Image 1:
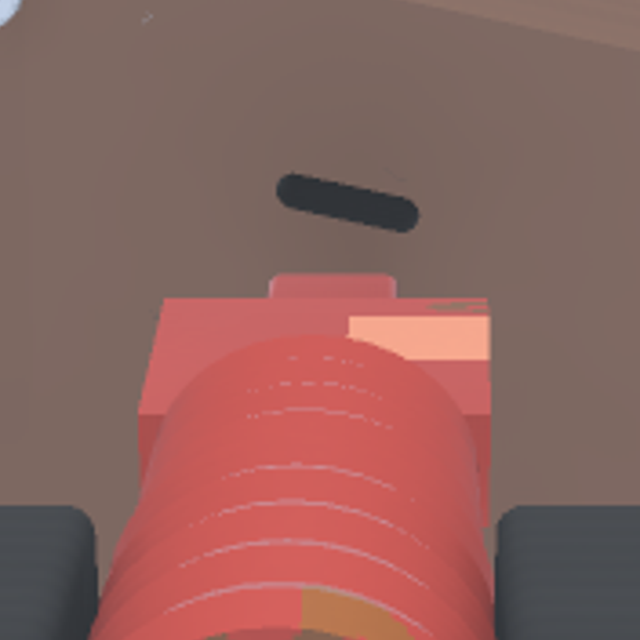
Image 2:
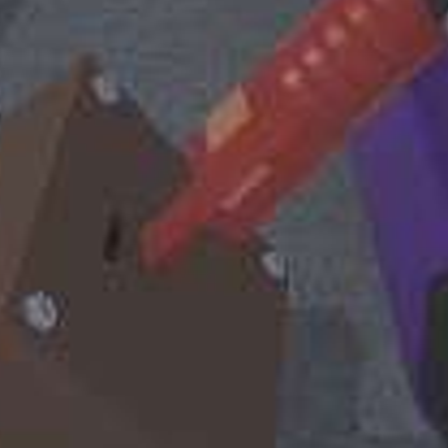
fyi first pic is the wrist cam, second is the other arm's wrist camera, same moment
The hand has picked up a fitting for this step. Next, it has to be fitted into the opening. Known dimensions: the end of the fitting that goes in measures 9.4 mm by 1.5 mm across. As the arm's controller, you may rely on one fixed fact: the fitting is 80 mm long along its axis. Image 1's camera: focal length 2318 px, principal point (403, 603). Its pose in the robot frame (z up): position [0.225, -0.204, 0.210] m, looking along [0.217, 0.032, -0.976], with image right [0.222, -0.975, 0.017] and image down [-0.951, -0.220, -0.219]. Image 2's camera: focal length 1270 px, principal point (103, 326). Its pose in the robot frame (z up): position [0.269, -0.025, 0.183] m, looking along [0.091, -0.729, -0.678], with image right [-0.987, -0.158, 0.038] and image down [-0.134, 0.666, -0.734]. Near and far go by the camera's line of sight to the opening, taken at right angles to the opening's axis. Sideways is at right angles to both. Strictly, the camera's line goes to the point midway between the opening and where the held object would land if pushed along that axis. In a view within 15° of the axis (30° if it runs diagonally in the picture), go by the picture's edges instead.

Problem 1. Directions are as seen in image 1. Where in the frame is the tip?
(333, 284)
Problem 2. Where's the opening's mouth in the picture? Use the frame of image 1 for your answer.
(347, 203)
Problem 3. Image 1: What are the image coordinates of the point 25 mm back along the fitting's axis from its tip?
(322, 394)
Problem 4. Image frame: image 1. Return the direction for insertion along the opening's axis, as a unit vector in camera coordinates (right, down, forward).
[0.15, -0.52, 0.84]
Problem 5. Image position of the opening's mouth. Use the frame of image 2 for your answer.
(113, 239)
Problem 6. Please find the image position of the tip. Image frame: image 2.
(146, 251)
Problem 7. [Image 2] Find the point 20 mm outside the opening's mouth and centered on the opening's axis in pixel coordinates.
(206, 180)
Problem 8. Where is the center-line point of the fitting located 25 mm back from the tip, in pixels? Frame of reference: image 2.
(250, 151)
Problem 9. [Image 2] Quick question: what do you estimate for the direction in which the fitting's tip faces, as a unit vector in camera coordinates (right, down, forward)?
[-0.63, 0.59, 0.51]
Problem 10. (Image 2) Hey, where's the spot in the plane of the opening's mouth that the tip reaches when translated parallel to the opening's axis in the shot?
(134, 259)
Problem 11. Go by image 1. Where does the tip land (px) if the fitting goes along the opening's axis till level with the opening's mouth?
(339, 269)
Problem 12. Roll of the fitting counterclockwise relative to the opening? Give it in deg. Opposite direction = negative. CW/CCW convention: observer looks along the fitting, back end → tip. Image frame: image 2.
10
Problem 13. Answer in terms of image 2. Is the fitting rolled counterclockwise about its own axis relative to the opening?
Yes
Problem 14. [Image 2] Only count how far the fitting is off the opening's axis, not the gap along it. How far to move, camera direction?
2.6 mm toward the camera.
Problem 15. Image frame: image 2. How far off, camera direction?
2.6 mm too far from the camera.
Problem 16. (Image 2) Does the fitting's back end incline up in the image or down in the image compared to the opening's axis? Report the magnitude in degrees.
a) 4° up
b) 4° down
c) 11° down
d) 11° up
d
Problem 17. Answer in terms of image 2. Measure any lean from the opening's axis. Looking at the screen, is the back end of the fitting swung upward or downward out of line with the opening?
upward
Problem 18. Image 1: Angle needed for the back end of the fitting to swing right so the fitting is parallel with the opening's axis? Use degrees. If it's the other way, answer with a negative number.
-5
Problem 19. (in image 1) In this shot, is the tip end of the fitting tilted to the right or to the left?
It's tilted to the left.
